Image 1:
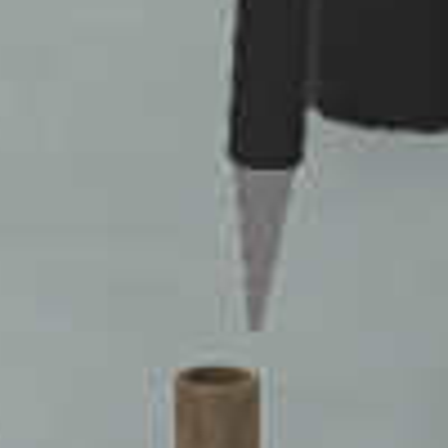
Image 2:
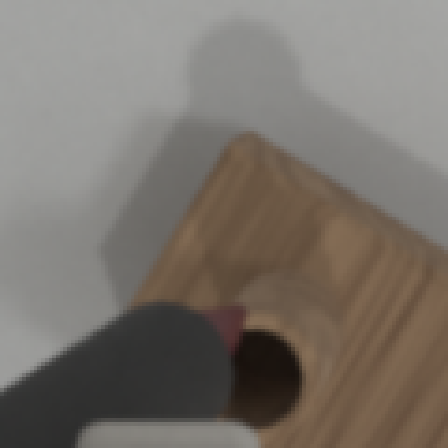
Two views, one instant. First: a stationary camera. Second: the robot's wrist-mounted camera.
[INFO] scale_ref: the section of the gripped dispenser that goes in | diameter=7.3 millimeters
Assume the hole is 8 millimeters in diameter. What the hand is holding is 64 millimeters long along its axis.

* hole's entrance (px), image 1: [216, 376]
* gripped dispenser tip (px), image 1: [254, 328]
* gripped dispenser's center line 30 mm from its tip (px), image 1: [270, 82]
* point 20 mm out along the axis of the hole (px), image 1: [217, 218]
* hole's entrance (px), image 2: [252, 379]
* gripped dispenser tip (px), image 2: [238, 314]
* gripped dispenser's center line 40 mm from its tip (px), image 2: [68, 446]
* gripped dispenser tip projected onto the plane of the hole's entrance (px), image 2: [252, 297]
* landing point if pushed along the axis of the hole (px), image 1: [254, 387]

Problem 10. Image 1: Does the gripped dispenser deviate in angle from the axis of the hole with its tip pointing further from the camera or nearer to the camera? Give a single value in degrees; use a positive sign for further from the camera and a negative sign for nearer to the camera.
-4.4

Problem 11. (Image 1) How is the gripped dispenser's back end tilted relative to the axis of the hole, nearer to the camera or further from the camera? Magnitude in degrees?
further, 4.4°

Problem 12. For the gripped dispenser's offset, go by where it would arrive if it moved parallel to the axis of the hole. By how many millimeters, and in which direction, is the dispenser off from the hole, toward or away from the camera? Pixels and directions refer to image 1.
4.4 mm toward the camera

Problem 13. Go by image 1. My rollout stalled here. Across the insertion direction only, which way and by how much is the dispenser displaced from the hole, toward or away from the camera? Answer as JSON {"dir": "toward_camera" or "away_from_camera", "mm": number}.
{"dir": "toward_camera", "mm": 4.4}

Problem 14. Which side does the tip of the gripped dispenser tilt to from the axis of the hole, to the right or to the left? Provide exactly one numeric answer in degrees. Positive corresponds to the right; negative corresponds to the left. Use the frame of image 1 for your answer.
-3.2

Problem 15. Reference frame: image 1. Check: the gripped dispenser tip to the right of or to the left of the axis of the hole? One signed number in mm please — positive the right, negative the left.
4.5

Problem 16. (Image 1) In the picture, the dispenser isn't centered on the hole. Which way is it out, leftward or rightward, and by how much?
Rightward, 4.5 mm

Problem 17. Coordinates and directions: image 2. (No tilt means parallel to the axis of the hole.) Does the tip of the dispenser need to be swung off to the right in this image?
No.

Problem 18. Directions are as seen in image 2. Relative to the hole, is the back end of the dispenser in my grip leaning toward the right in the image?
No
